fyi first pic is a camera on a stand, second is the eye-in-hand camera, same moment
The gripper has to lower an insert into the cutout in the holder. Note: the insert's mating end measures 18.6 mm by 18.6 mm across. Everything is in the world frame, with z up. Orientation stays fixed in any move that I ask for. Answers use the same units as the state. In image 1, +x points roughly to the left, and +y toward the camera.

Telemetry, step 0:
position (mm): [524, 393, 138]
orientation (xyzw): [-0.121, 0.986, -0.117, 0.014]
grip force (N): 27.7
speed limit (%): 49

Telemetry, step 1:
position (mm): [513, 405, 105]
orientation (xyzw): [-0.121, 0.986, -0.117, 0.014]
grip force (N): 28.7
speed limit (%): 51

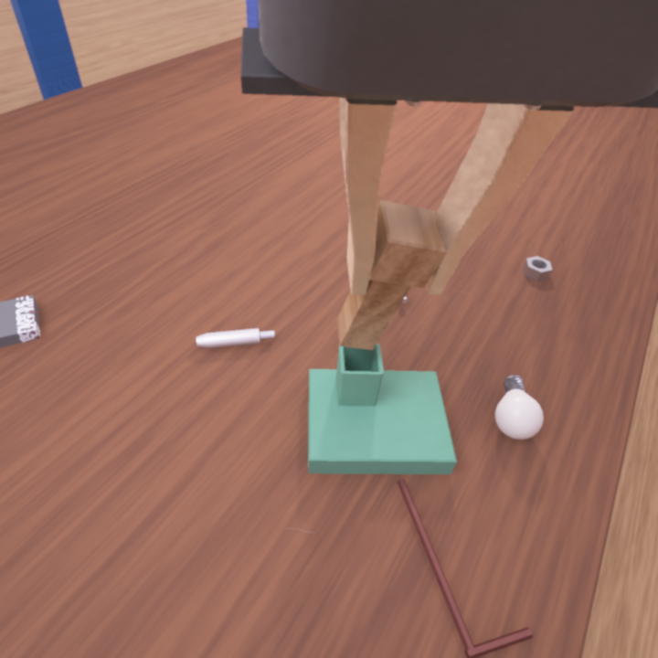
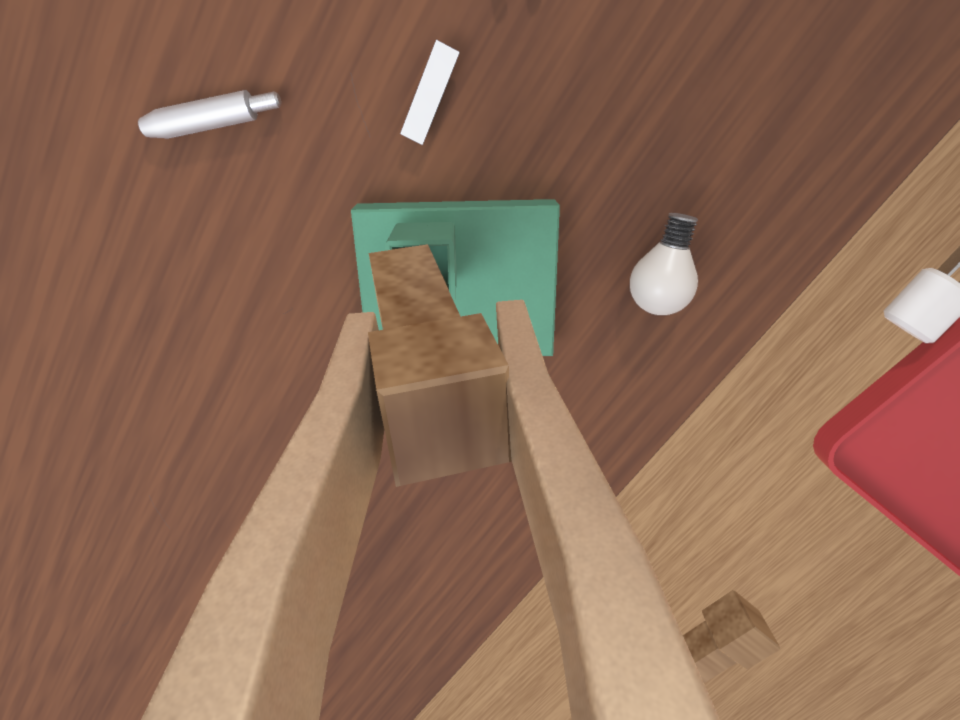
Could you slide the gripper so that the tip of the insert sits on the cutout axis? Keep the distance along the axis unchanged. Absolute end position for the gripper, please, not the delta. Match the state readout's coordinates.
[508, 408, 105]

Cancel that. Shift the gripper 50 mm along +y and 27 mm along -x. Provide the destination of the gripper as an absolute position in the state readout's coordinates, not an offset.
[486, 455, 105]

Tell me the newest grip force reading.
28.7 N

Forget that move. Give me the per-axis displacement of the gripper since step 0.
[-11, 12, -33]
